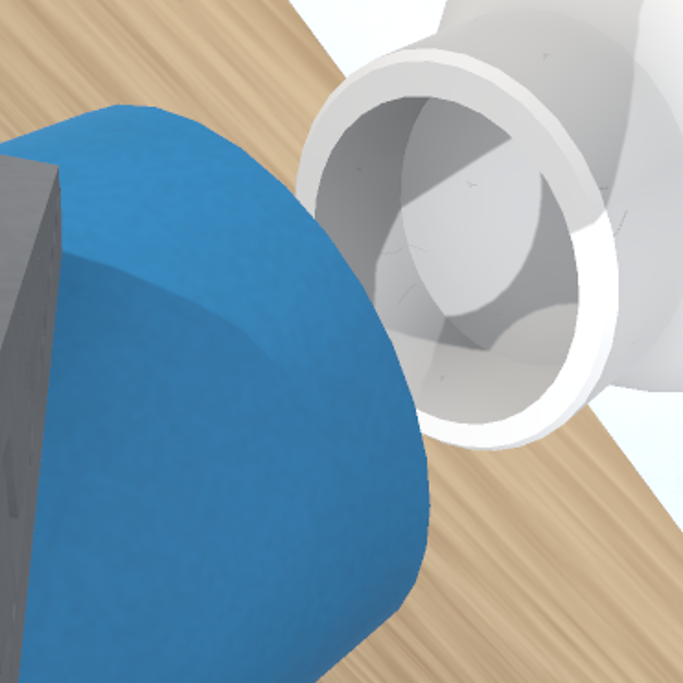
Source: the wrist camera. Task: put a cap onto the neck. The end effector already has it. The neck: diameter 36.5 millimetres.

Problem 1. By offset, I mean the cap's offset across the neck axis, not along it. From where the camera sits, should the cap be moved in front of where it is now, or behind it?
behind

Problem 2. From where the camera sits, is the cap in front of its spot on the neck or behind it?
in front
